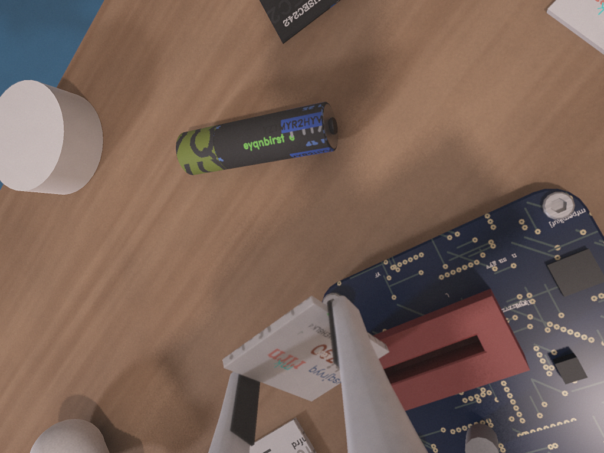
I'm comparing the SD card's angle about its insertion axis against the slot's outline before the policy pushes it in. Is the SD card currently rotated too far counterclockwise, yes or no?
Yes.

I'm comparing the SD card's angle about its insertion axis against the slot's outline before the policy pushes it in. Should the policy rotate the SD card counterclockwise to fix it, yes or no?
No.

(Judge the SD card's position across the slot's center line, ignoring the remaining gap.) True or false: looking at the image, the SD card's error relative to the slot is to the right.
False

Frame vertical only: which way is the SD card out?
Toward the bottom

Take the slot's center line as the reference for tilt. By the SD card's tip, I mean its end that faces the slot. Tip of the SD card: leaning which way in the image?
Right

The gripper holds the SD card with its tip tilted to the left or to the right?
The tip is tilted to the right.

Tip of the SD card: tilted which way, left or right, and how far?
16.9° to the right

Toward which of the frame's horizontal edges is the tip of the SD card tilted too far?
Toward the bottom edge

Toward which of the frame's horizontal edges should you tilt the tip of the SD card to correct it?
Toward the top edge
